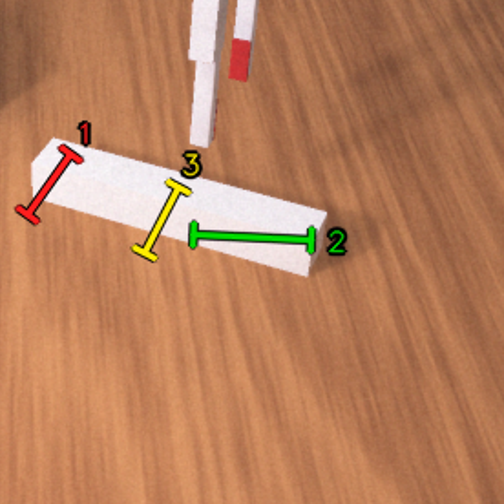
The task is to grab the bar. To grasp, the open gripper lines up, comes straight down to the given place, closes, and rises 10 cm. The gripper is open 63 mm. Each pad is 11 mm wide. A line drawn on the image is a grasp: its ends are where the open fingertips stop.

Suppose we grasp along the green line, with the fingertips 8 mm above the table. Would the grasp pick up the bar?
No
